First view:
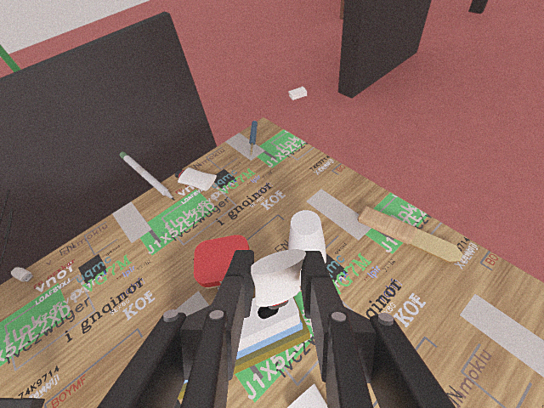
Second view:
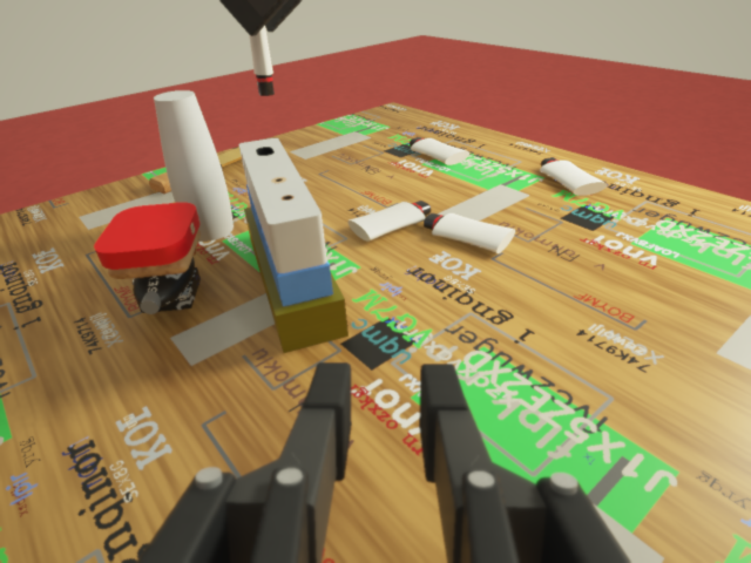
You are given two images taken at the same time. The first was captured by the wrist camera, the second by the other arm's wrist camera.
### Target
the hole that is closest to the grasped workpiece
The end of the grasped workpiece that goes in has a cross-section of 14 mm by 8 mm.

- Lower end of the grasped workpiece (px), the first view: (277, 301)
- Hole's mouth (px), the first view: (268, 310)
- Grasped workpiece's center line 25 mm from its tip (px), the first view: (277, 286)
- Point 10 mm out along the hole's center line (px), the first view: (266, 305)
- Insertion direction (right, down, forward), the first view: [0.12, 0.61, 0.79]
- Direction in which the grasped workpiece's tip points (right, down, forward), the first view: [0.01, 0.62, 0.78]
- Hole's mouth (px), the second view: (265, 151)
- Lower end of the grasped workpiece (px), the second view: (266, 94)
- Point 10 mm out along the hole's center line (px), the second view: (261, 133)
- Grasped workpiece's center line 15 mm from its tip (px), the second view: (262, 64)
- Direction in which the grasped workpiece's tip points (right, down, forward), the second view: [0.05, 0.87, 0.48]
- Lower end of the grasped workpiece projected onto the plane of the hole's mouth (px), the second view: (275, 145)
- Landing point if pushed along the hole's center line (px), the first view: (281, 315)
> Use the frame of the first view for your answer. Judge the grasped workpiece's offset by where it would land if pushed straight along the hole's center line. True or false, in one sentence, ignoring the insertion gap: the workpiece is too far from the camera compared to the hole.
False, it is not too far from the camera.
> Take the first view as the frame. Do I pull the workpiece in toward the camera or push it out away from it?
Push it out away from the camera, 6.8 mm.
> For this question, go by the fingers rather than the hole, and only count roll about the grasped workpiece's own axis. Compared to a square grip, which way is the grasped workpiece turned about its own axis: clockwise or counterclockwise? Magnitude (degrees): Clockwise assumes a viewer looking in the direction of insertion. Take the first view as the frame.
21° counterclockwise
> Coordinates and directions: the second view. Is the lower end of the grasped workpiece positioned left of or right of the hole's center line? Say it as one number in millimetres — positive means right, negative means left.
6.2
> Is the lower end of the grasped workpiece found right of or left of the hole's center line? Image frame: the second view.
Right
